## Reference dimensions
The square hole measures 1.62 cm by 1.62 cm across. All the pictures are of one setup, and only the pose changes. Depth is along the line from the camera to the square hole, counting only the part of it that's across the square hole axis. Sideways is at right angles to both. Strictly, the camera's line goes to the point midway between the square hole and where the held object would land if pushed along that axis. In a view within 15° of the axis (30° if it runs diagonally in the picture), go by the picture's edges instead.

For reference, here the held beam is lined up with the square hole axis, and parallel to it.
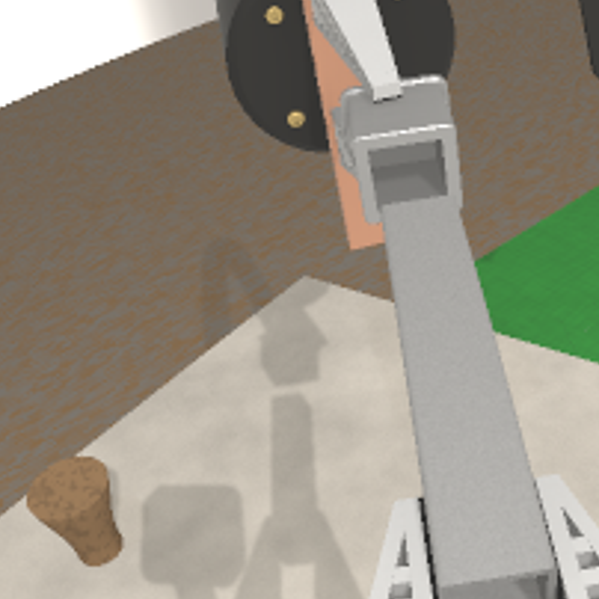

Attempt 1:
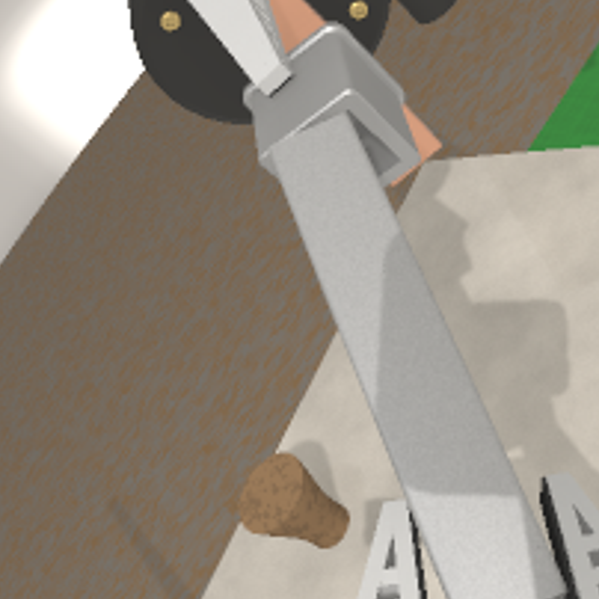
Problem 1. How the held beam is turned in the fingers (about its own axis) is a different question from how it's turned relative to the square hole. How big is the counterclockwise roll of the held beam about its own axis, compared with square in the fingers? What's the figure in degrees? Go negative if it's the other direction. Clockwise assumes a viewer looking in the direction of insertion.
+7
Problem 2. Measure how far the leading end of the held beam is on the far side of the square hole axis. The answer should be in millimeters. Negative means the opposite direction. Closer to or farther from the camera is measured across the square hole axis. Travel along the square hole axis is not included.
-6
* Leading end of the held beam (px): (318, 153)
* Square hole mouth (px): (341, 160)
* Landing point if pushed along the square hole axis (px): (314, 139)
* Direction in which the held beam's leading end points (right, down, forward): [-0.35, -0.82, 0.46]

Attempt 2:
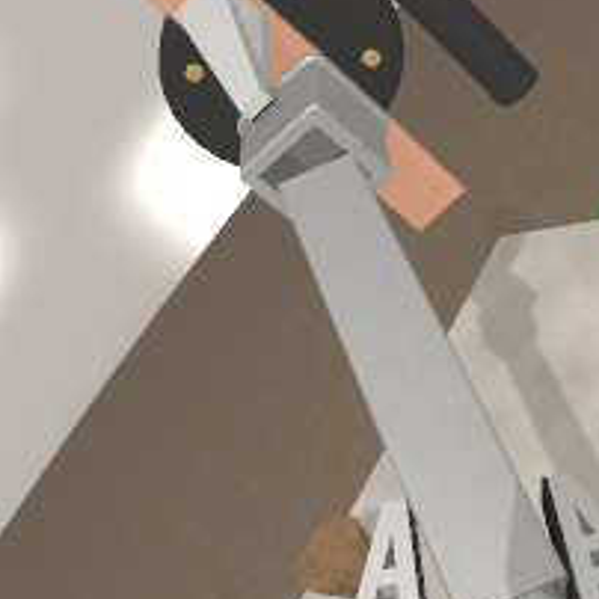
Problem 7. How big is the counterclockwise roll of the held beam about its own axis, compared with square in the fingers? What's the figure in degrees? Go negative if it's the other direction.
+6
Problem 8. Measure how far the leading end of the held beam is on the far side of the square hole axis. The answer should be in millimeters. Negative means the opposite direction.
-2
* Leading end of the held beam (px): (325, 195)
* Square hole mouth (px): (315, 175)
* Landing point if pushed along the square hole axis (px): (324, 167)
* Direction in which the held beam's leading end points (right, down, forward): [-0.33, -0.72, 0.60]

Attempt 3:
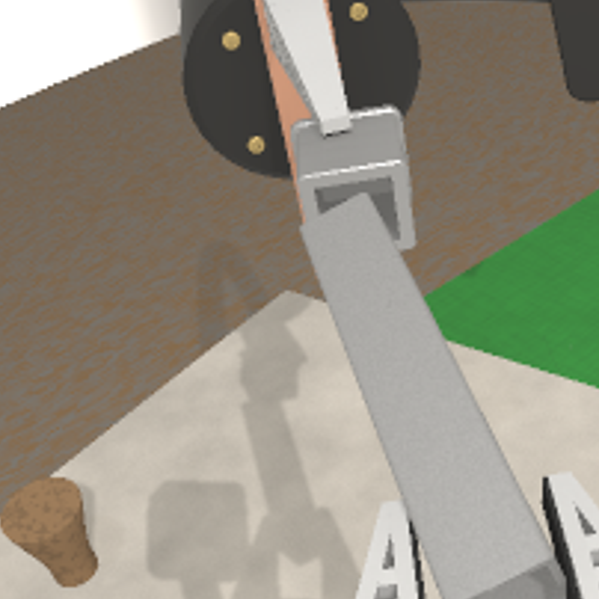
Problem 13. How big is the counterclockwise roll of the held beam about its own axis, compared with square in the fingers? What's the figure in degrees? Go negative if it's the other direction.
+16
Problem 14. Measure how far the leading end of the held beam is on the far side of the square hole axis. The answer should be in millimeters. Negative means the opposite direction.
-4
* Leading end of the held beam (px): (347, 235)
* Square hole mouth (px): (358, 214)
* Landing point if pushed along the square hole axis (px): (344, 200)
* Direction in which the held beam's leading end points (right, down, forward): [-0.28, -0.62, 0.73]

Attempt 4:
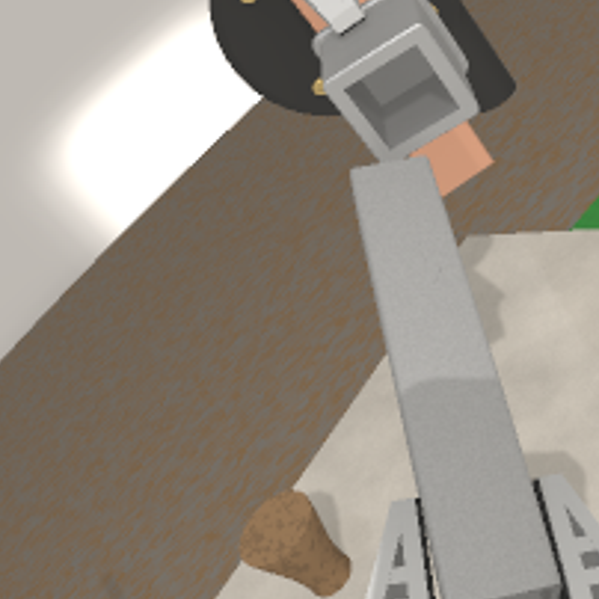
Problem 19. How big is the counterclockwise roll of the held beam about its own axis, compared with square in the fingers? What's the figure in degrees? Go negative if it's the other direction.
0
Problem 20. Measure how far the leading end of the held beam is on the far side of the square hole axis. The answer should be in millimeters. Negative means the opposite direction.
+15
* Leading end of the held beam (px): (392, 191)
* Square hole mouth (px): (402, 98)
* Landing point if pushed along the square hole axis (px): (388, 169)
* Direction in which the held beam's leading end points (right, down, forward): [-0.16, -0.74, 0.65]

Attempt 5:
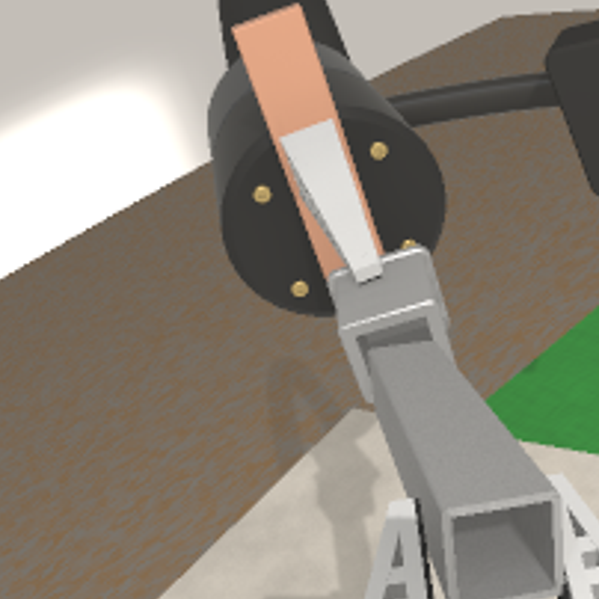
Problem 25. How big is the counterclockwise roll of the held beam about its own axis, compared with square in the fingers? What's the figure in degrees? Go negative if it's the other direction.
-3
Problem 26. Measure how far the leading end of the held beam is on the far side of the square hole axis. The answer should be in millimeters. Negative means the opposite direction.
0
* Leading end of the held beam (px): (405, 377)
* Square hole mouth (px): (400, 354)
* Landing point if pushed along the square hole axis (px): (401, 354)
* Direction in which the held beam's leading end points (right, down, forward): [-0.11, -0.18, 0.98]

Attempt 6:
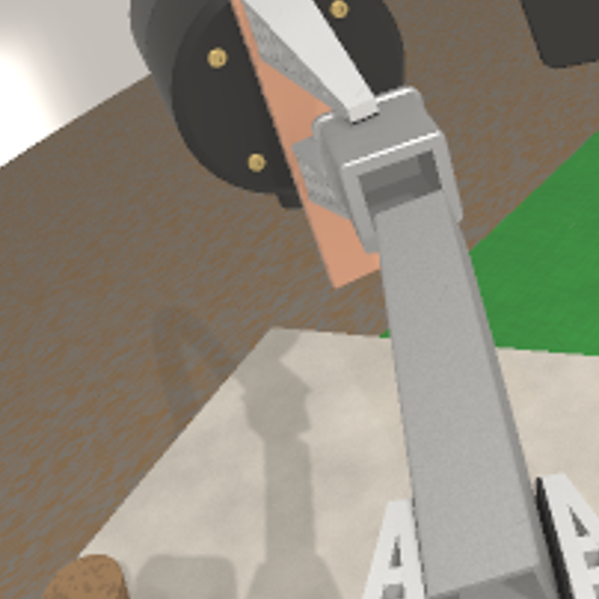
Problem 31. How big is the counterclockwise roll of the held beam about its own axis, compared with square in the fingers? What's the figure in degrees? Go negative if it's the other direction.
+14
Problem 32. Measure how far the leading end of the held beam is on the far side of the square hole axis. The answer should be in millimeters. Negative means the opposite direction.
+3
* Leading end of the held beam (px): (420, 231)
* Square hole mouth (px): (404, 195)
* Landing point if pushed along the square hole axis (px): (407, 208)
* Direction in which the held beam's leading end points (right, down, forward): [-0.08, -0.63, 0.77]

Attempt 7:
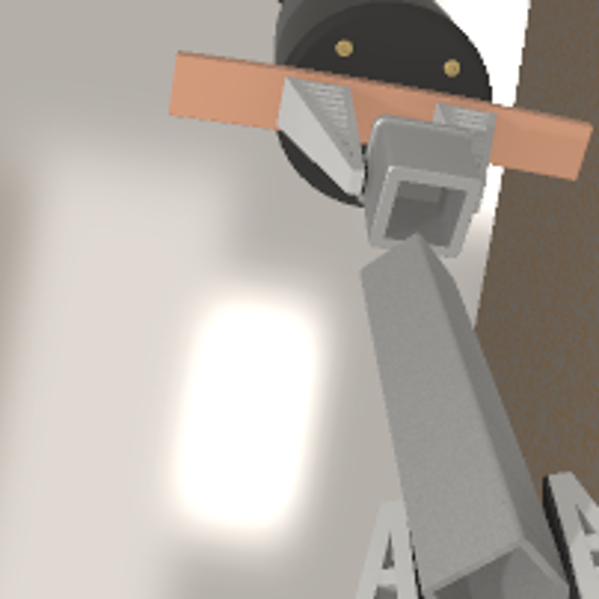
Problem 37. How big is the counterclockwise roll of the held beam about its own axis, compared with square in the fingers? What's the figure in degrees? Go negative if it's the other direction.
+26
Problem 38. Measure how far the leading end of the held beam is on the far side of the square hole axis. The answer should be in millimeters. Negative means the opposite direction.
-3
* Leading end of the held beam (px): (407, 277)
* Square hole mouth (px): (425, 214)
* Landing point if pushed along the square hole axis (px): (395, 208)
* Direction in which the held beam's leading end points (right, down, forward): [-0.11, -0.50, 0.86]
